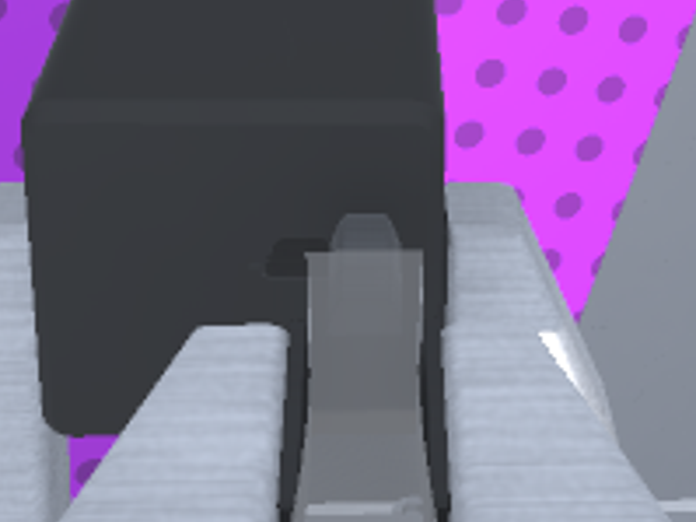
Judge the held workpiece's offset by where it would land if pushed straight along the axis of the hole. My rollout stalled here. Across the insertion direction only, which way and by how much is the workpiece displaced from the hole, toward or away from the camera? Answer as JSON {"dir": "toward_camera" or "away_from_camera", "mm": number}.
{"dir": "toward_camera", "mm": 3.9}
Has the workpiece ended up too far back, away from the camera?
No
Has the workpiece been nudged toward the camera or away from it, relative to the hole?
Toward it
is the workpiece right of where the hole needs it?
yes
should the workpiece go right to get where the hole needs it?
no
